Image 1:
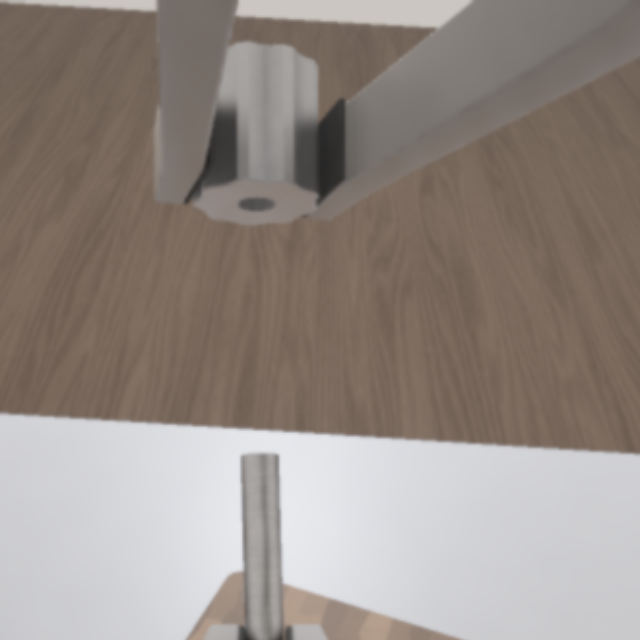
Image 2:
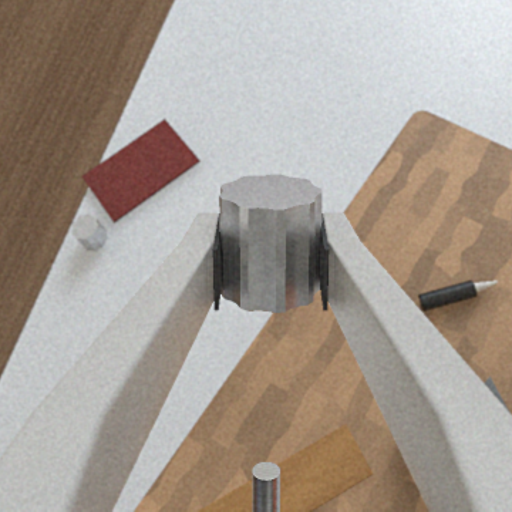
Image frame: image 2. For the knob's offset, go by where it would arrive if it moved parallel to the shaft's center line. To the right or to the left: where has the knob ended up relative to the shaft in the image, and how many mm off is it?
To the right, 1 mm
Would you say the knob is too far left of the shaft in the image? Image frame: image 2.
No
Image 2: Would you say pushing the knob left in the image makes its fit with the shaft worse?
No
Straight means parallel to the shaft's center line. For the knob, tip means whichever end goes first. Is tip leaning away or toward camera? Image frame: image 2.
away
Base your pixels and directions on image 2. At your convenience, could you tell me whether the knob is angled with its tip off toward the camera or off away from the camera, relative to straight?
Away
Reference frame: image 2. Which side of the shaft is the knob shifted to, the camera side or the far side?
The far side, 1 mm.
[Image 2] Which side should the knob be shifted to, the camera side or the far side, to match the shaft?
The camera side, 1 mm.
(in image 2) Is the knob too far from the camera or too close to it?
Too far from the camera, by 1 mm.
